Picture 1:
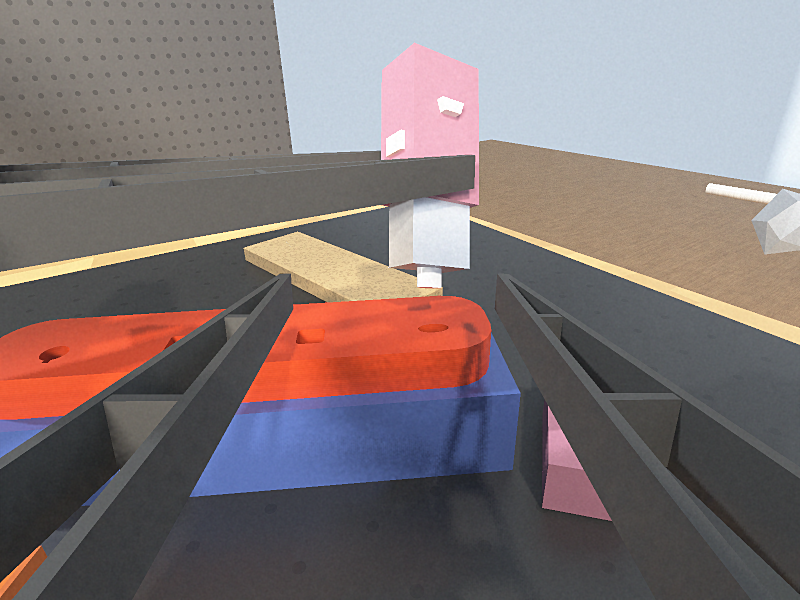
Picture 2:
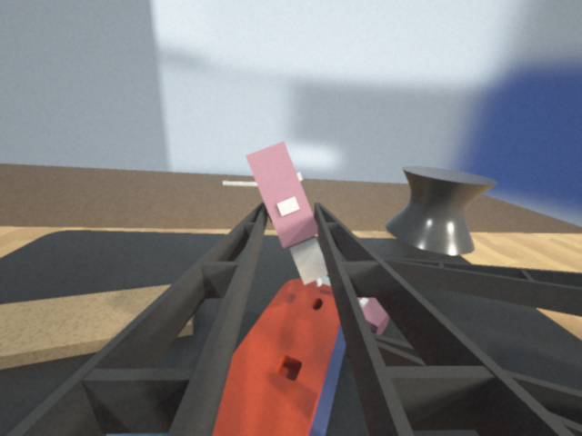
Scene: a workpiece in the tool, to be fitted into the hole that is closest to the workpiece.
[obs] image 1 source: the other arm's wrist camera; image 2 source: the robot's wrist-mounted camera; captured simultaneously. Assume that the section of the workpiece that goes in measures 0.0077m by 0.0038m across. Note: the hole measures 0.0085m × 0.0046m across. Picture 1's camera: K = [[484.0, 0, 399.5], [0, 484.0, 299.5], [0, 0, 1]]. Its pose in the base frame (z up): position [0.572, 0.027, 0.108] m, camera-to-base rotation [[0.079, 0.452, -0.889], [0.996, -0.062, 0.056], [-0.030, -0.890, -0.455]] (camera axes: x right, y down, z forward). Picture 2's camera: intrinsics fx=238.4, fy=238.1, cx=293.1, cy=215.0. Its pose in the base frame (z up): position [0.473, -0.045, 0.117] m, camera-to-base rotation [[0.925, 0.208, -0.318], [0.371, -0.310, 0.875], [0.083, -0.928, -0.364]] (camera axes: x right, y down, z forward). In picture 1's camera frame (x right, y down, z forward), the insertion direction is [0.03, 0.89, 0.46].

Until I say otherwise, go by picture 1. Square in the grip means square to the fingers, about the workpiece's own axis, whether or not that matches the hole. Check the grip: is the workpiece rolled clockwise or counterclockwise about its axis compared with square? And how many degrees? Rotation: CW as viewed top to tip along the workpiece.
4 degrees counterclockwise

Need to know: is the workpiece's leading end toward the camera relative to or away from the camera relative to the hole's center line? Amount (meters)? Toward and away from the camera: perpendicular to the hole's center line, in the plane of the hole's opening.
0.0010 m away

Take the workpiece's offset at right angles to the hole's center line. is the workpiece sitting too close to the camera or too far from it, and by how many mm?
too far from the camera, 1.0 mm

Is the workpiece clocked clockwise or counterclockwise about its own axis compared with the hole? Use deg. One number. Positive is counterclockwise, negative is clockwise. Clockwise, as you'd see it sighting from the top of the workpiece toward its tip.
29

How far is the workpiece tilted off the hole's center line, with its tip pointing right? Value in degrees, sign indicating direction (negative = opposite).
0

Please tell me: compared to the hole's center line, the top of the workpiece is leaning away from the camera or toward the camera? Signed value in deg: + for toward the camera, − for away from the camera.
-31

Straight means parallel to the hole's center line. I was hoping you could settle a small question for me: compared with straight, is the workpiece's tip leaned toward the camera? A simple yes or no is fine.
Yes
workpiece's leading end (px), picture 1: (429, 287)
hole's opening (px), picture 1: (433, 328)
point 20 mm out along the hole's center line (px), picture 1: (433, 261)
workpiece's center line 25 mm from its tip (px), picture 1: (429, 196)
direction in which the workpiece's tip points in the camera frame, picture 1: [-0.01, 1.00, -0.06]
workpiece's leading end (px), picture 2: (317, 283)
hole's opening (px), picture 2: (317, 303)
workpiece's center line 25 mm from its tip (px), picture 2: (296, 231)
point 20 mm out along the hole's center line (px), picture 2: (322, 267)
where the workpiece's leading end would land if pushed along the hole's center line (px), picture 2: (314, 304)
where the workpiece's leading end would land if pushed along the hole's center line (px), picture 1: (429, 326)
